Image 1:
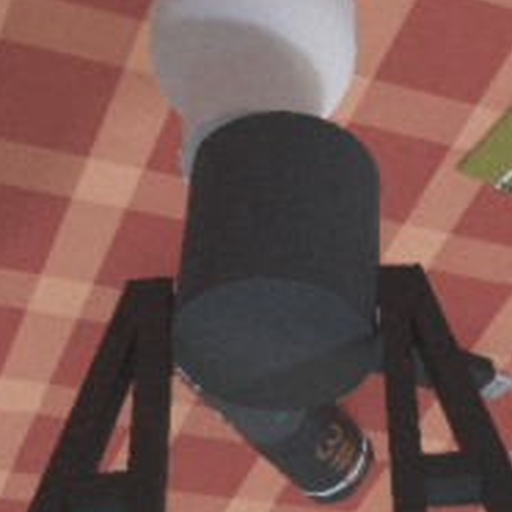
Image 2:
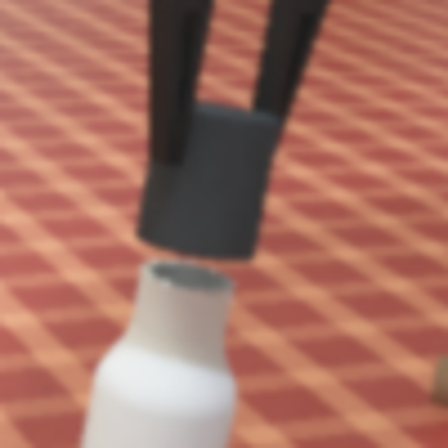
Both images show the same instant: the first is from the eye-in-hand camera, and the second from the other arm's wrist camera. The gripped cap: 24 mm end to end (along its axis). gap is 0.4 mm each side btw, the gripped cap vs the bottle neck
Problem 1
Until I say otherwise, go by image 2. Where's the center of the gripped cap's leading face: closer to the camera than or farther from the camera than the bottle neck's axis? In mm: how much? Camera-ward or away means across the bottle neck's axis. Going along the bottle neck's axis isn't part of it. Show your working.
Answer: Image 2: leading end at (194, 247), bottle neck at (188, 274)
Image 1: leading end at (286, 181), bottle neck at (251, 166)
Let g be the gap along the axis, d the offset away from image 2's camera, and s the offset to the right in image 2
s ≈ 0.1 mm
In image 2 it looks 4.9 mm out along the axis: 0.96 g + 0.28 d = 4.9
In image 1 it looks 3.8 mm across the axis (right is positive): -0.74 d - 0.67 s = 3.8
Solving: g = 6.6 mm, d = -5.2 mm
Answer: Closer, 5.2 mm
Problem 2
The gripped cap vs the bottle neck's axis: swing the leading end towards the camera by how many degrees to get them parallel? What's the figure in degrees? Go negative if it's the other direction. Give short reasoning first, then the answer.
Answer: If it were straight, the gripped cap would be seen about 75° from end-on
It's seen about 80° from end-on
Its back end leans 80 - 75 = 5° farther from the camera, so its leading end points closer to the camera
Answer: -5
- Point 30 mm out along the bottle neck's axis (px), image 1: (250, 355)
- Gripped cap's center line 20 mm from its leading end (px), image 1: (276, 317)
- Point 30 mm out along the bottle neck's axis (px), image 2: (221, 109)
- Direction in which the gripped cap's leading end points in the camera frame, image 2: [-0.15, 0.94, 0.32]
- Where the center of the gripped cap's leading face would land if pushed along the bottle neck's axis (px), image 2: (187, 283)
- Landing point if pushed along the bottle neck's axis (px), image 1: (285, 143)
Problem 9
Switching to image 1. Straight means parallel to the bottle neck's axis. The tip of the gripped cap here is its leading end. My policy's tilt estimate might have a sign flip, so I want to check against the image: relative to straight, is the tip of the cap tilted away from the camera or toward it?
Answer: The tip is tilted toward the camera.
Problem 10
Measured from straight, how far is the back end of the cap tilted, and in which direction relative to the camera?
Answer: 4°, away from the camera
